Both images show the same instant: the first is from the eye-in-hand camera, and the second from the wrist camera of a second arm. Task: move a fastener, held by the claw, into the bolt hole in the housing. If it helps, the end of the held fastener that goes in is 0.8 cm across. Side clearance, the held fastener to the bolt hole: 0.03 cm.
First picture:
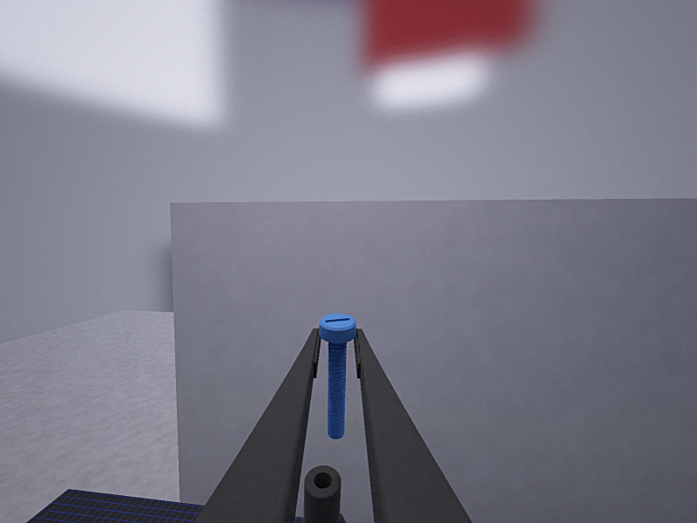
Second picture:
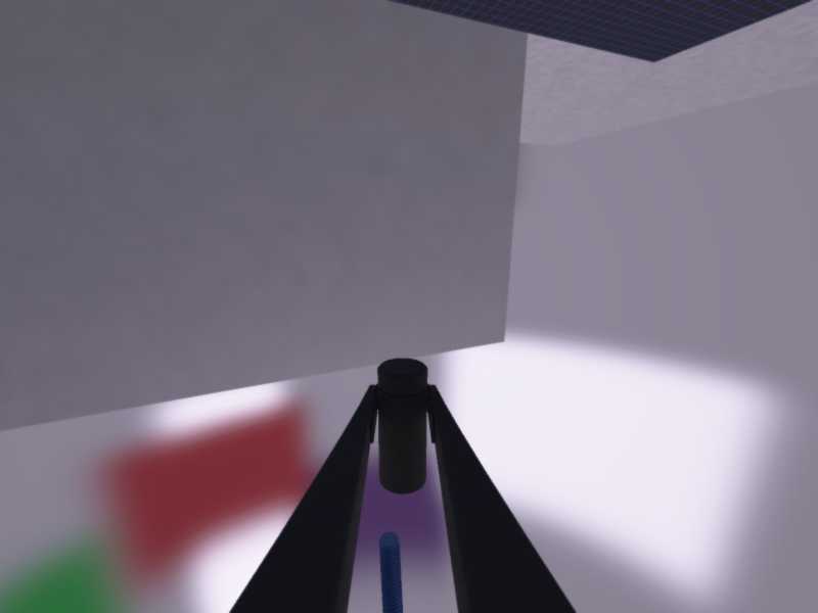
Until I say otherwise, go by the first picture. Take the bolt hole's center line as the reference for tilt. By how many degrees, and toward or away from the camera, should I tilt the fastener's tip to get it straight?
5.9 degrees, toward the camera.
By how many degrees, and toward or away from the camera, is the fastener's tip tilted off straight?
5.9 degrees, away from the camera.
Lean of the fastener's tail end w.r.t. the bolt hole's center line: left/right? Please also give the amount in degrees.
Left, 1.1°
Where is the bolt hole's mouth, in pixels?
(322,480)
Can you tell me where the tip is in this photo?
(335,432)
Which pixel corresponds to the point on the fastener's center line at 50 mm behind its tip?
(337,333)
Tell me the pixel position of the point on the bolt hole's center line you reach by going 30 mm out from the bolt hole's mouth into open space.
(324,422)
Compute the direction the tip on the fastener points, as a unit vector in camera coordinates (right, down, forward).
[-0.02, 0.97, 0.24]
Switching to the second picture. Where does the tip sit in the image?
(389,538)
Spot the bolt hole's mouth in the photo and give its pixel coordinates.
(402,477)
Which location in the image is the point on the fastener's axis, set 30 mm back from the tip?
(392,611)
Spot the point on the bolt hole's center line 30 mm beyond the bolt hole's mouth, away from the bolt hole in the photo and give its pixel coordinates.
(402,546)
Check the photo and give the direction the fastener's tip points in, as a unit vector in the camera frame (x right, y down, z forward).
[-0.04, -0.99, -0.09]
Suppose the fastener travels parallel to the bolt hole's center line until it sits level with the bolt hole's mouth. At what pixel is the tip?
(388,480)
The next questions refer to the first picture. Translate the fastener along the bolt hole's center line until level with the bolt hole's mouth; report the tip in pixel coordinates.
(334,480)
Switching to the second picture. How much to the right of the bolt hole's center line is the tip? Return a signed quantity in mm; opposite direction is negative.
-5.1
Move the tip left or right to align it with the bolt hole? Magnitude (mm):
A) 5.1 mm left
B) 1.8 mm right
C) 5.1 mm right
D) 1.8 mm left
C
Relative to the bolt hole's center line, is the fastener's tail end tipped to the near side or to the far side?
Near side
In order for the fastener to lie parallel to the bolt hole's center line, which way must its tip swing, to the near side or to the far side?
Near side
